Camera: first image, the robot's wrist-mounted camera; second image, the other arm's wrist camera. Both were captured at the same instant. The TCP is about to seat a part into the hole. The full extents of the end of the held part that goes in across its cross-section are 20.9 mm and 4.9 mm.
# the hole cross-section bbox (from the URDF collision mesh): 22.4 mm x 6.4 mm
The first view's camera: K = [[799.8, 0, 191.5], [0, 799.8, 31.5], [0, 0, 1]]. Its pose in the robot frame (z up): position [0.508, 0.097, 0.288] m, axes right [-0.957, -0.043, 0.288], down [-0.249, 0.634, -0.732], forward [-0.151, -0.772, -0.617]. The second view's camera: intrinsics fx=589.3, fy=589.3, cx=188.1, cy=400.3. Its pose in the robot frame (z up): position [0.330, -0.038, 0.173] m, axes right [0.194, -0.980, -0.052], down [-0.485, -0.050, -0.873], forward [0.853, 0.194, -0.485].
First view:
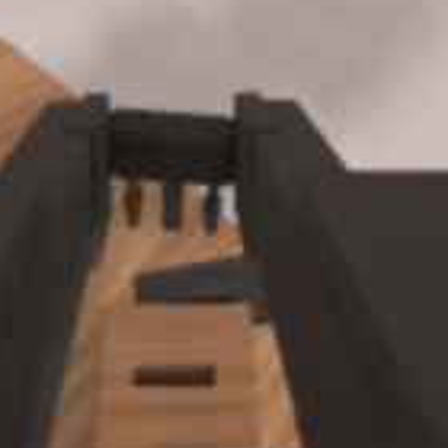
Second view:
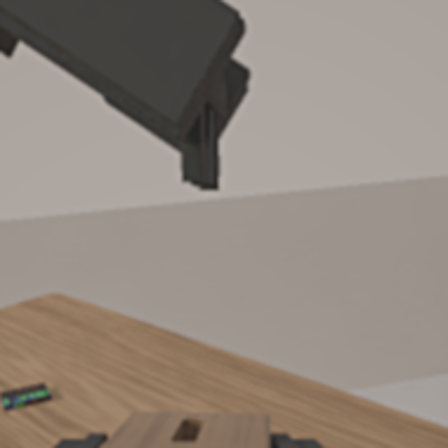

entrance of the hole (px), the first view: (174, 375)
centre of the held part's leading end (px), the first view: (173, 222)
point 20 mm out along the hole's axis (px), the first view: (173, 335)
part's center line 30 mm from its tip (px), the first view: (172, 127)
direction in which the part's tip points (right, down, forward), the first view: [-0.01, 0.76, 0.65]
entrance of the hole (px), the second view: (188, 429)
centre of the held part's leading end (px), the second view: (201, 186)
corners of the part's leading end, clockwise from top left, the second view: (180, 181), (202, 180), (219, 190), (201, 191)
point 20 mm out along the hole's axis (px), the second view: (187, 354)
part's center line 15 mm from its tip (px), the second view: (201, 118)
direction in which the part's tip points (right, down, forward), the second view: [0.01, 0.97, 0.23]
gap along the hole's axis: 60.7 mm
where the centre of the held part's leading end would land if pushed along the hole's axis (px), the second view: (203, 430)
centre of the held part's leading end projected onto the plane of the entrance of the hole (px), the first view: (174, 361)
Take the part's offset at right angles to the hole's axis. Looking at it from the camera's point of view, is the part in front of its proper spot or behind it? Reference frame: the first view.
behind
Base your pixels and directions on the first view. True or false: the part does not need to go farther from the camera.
True
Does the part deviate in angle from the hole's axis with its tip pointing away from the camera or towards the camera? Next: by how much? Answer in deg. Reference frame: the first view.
0°
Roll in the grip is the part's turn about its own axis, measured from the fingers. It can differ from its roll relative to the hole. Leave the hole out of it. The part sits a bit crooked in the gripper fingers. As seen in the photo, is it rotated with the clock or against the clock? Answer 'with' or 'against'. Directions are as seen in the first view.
with
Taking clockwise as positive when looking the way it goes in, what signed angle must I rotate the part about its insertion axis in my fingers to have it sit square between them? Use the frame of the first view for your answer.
-7°
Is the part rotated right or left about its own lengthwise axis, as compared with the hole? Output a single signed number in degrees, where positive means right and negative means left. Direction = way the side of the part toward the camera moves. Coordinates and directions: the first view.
-7
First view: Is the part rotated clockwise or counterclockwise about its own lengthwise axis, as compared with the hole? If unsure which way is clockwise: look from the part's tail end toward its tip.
clockwise
